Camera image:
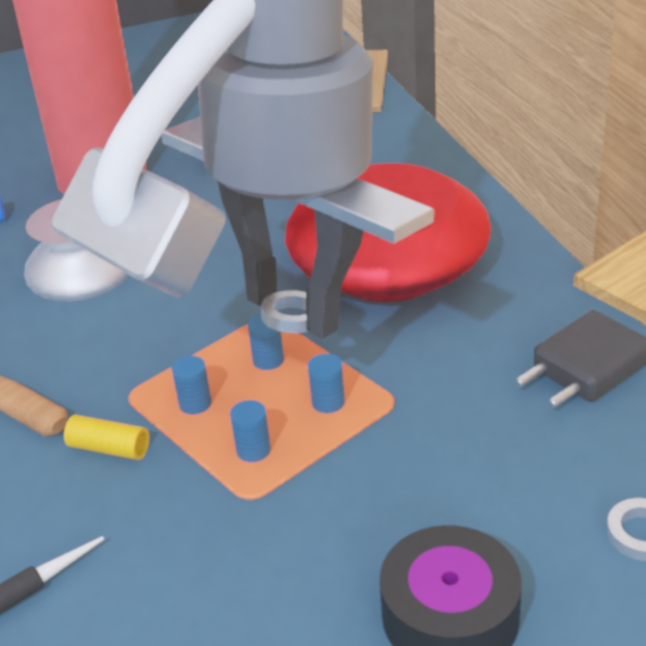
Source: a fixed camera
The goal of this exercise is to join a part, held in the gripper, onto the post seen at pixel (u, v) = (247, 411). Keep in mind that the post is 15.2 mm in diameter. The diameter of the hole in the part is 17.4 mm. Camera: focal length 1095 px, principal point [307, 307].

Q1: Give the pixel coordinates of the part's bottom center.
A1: [292, 317]
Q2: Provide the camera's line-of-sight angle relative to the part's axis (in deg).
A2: 61
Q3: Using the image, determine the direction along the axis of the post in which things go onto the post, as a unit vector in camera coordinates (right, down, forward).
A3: [0.08, 0.80, 0.59]
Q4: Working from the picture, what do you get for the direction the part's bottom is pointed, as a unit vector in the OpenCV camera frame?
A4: [-0.04, 0.88, 0.48]
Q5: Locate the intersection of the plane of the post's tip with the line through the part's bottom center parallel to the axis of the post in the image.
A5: [298, 365]
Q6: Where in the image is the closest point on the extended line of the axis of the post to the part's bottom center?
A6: [240, 362]
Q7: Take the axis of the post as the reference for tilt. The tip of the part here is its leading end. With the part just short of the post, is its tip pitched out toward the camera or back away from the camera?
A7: Out toward the camera
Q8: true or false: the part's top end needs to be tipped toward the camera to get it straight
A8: true
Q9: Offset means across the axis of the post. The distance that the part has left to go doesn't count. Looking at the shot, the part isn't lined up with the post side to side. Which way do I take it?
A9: Left
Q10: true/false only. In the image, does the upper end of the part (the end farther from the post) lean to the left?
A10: false
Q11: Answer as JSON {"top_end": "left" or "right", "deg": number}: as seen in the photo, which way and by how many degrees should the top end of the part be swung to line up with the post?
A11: {"top_end": "left", "deg": 8}
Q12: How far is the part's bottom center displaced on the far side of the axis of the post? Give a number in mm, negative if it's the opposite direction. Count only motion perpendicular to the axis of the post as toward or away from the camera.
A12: +26
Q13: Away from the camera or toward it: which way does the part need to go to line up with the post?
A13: toward
